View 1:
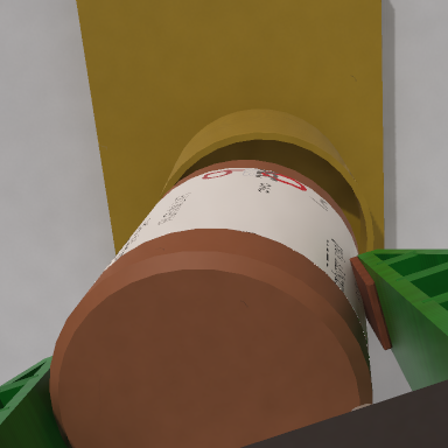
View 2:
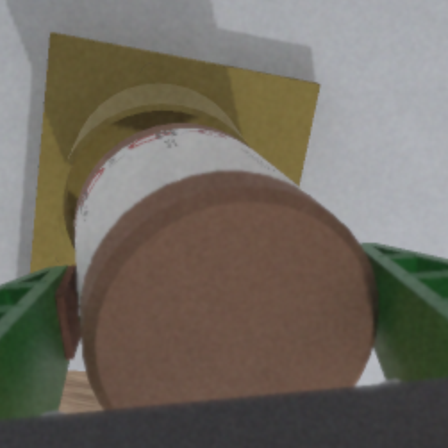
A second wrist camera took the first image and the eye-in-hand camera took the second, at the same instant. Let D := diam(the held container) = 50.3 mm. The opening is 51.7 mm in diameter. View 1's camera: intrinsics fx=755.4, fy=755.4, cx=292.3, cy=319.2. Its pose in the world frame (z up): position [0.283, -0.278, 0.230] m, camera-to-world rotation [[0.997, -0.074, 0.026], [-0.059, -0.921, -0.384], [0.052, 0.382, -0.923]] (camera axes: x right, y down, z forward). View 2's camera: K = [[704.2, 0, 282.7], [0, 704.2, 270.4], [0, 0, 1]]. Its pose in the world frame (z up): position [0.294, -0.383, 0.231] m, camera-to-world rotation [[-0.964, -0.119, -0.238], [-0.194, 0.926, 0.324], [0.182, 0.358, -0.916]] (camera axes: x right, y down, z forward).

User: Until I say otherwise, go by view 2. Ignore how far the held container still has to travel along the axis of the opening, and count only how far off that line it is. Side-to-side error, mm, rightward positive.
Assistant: 3.3 mm
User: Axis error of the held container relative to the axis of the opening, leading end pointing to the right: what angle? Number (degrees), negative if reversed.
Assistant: -6.0
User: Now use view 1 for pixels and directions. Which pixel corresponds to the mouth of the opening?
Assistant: [262, 245]
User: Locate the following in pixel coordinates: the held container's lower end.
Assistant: [250, 267]
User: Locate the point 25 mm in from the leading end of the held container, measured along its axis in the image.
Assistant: [237, 310]
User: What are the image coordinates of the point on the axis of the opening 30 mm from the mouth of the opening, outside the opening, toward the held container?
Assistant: [265, 287]
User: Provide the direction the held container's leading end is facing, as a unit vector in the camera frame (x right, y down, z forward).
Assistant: [0.05, -0.41, 0.91]
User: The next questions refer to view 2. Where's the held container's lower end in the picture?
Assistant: [181, 225]
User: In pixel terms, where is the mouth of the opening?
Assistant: [166, 210]
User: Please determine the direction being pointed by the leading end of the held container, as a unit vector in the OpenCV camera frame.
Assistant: [-0.28, -0.35, 0.89]
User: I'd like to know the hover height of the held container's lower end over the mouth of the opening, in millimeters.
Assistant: 13.7 mm
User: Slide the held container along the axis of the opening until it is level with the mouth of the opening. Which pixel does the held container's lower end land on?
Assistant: [178, 209]
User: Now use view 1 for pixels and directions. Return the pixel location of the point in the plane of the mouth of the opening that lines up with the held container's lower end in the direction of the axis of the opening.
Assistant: [250, 249]
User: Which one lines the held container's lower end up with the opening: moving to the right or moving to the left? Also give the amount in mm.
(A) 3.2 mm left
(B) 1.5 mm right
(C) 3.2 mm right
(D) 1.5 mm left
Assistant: C
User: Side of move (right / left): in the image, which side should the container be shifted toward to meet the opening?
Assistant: Right
